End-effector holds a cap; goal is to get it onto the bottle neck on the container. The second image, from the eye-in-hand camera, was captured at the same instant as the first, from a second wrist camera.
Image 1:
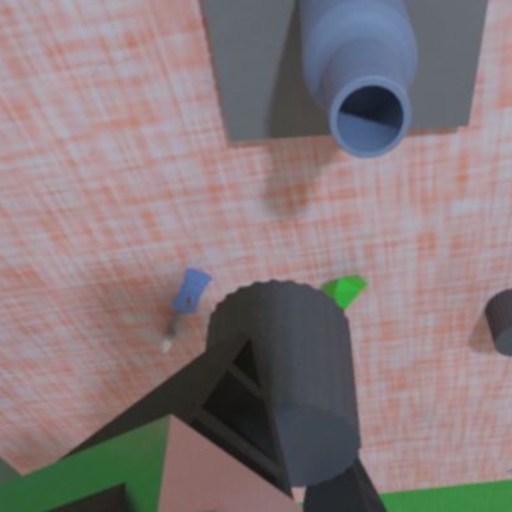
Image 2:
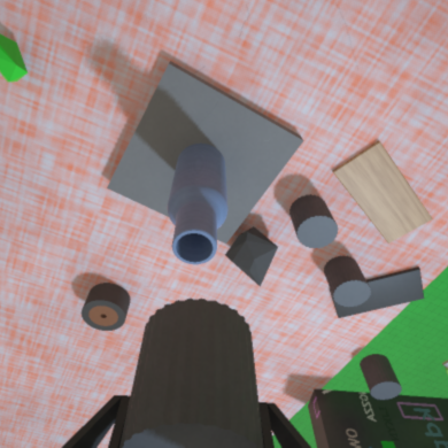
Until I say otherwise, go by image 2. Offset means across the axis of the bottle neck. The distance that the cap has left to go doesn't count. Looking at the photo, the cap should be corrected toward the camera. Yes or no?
No

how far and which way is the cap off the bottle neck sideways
3 mm right
